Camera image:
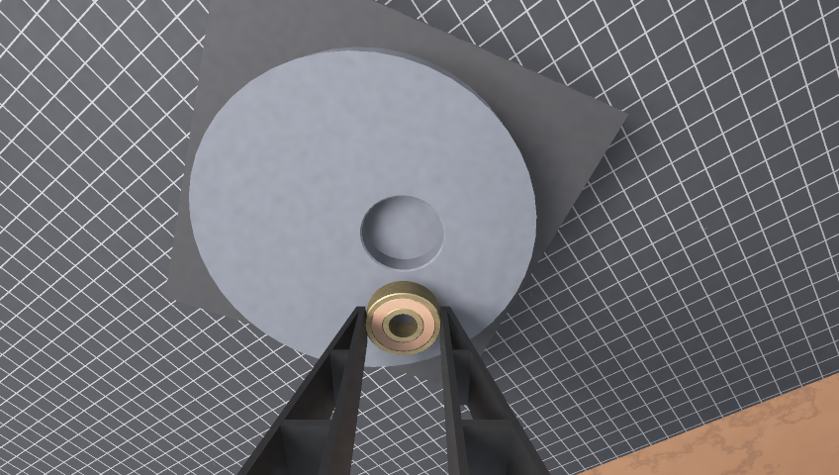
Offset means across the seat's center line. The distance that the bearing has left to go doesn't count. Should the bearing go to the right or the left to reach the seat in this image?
The left
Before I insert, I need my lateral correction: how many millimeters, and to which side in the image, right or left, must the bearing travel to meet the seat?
2.6 mm, left
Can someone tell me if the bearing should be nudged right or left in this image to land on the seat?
It should be nudged left.
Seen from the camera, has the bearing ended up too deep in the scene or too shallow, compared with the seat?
Too deep
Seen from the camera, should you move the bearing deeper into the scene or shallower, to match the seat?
Shallower
